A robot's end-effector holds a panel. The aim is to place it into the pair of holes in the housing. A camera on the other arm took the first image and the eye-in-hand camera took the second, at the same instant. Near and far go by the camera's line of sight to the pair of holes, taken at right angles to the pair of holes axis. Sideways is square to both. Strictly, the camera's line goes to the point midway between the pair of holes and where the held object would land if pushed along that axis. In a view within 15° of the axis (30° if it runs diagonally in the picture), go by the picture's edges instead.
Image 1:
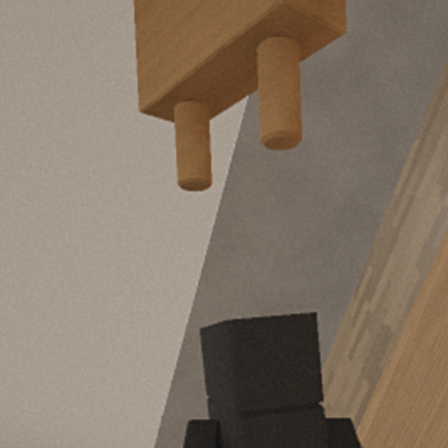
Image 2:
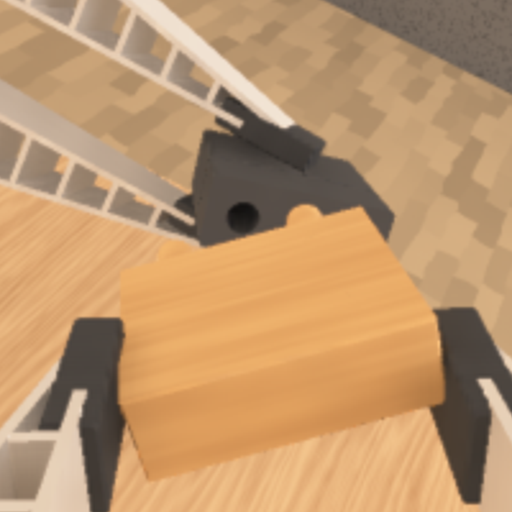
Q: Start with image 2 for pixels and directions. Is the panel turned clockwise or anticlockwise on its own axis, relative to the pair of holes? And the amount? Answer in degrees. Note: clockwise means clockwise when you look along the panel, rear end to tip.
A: 27.4 degrees anticlockwise
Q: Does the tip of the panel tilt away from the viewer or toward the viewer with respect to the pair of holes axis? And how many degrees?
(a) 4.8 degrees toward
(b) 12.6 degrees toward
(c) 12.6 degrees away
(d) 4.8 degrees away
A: a
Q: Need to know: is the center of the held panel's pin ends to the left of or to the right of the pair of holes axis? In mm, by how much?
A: 12 mm left
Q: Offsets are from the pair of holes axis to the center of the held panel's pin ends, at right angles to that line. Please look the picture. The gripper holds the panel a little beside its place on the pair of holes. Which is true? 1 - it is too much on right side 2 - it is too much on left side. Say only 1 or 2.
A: 2
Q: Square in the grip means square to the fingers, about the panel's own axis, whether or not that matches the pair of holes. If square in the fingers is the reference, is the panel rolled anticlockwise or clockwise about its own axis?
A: Anticlockwise
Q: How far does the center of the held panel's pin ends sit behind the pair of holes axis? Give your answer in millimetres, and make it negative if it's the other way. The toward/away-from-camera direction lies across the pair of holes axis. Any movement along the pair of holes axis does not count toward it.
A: -12
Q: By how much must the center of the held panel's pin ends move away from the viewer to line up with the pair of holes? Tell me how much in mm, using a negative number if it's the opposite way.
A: 12
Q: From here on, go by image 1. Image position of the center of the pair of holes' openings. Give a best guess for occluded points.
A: (249, 321)
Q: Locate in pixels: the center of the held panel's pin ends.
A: (234, 167)
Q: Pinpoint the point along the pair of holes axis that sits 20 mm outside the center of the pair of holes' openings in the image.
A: (240, 225)
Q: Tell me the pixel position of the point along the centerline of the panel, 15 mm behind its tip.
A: (230, 80)
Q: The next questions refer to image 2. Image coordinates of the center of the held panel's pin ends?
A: (239, 237)
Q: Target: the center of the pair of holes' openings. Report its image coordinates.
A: (297, 229)
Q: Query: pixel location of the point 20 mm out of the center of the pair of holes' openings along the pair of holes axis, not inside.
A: (312, 260)
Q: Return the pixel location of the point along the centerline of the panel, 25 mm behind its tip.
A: (257, 297)
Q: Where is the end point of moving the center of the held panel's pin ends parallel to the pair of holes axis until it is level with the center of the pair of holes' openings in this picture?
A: (229, 198)
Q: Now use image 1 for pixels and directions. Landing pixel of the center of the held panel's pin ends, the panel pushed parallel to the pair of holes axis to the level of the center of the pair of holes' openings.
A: (248, 318)
